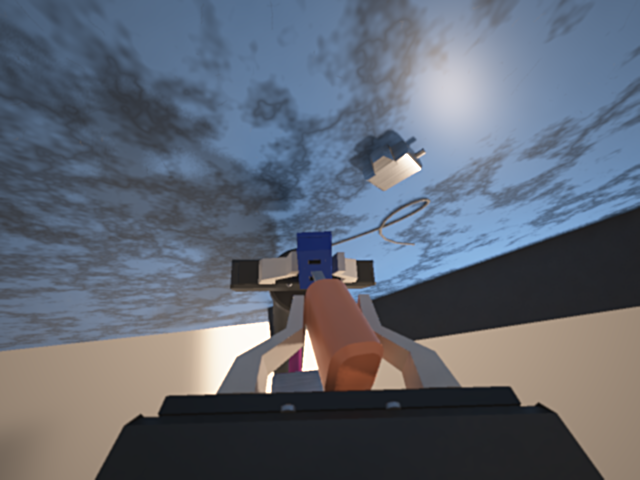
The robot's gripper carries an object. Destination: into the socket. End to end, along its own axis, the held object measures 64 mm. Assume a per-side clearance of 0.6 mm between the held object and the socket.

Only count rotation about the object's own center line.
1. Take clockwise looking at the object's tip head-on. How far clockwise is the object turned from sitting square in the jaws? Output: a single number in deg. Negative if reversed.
-8
